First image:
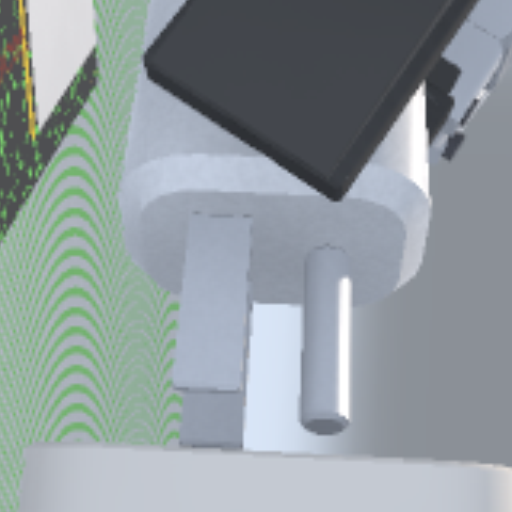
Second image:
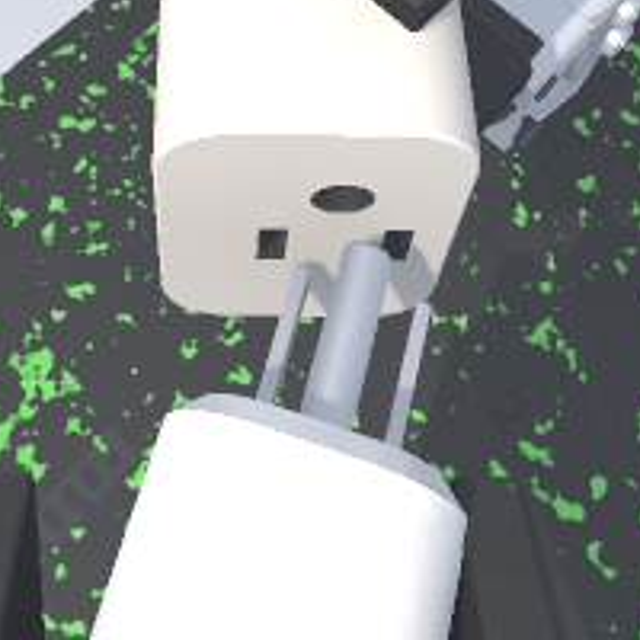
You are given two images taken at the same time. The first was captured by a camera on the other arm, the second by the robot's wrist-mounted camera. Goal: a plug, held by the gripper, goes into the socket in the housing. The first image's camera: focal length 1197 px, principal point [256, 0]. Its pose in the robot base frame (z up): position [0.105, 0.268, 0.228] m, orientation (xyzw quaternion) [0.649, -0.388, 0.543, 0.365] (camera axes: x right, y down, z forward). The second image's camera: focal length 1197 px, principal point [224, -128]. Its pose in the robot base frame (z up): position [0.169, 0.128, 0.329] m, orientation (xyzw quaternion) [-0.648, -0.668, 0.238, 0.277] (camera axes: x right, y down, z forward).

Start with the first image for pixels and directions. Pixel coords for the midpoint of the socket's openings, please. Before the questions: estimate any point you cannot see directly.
[309, 464]
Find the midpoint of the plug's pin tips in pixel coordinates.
[262, 423]
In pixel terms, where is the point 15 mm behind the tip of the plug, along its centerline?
[270, 282]
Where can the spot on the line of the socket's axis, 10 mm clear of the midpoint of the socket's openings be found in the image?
[312, 356]
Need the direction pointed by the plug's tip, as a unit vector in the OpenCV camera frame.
[-0.06, 0.73, -0.68]
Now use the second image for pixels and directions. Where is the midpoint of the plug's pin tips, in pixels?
[365, 273]
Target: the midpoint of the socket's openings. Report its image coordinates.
[337, 224]
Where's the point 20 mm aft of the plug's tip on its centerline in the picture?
[311, 480]
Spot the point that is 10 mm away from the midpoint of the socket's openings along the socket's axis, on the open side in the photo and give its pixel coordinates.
[343, 326]
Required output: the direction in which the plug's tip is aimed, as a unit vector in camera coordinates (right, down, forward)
[0.31, -0.74, 0.60]
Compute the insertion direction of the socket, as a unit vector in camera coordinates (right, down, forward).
[0.01, -0.77, 0.64]
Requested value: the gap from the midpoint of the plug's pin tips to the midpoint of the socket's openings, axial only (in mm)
3.2
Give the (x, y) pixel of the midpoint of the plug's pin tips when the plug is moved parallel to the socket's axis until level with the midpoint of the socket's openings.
[363, 243]
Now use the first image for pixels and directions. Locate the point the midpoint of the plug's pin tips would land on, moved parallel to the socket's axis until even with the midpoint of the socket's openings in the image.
[260, 459]
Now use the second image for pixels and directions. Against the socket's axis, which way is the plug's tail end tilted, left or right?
left
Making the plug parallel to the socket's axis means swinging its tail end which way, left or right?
right
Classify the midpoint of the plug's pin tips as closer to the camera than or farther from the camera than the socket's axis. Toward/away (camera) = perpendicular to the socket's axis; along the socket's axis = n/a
farther
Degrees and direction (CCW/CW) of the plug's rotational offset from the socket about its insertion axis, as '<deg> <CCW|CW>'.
2 CCW
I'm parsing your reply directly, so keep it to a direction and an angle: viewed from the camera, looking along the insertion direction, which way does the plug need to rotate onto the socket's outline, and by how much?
clockwise 2°
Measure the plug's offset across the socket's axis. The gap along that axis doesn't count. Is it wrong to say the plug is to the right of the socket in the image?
No
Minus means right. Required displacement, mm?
2.4 mm
